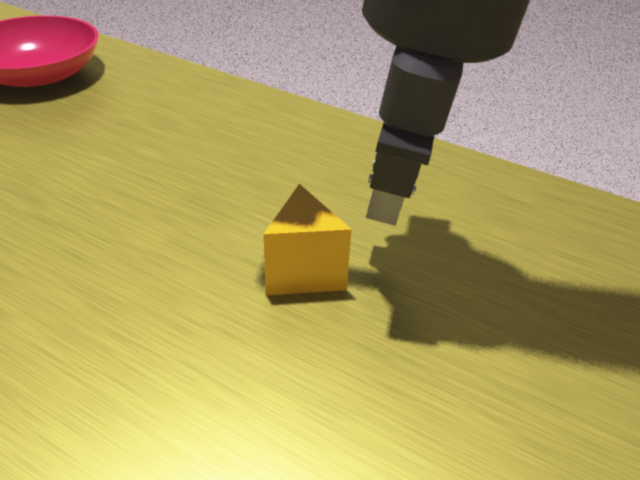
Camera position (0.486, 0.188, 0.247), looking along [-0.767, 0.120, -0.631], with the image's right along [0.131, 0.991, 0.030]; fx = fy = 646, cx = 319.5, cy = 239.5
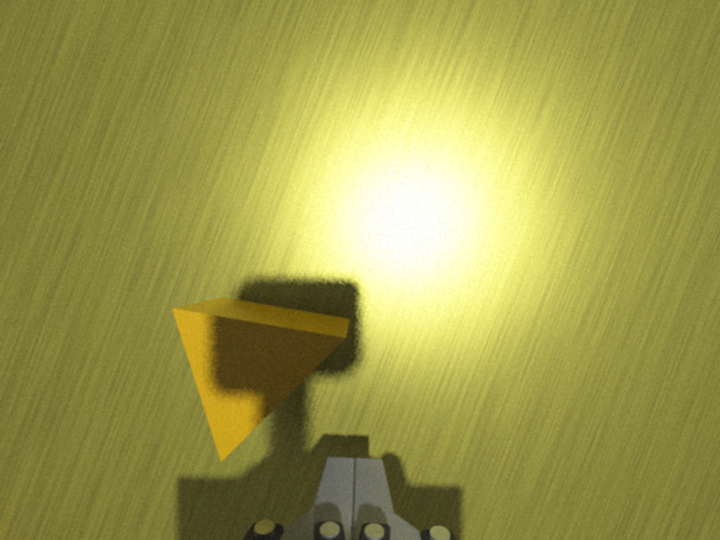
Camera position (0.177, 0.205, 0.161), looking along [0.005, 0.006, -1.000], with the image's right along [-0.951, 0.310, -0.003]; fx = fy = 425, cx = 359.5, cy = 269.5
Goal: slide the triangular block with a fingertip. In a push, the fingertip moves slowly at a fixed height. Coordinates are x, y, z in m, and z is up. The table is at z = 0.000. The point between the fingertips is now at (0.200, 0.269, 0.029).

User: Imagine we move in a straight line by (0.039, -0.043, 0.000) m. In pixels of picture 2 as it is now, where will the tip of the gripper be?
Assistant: (191, 391)

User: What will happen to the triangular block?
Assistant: It slides, and turns clockwise by about 55° (seen from above).
